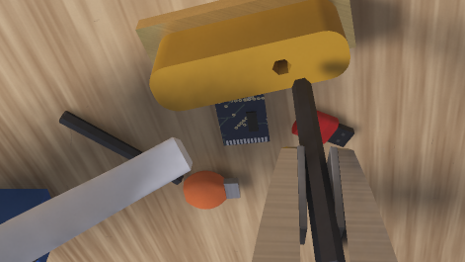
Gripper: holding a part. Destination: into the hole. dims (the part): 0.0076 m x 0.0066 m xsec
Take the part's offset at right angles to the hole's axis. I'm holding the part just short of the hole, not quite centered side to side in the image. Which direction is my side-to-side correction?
Leftward.

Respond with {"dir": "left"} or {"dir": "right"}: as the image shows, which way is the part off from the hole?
{"dir": "right"}

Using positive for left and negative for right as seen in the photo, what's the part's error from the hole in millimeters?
-6.7 mm
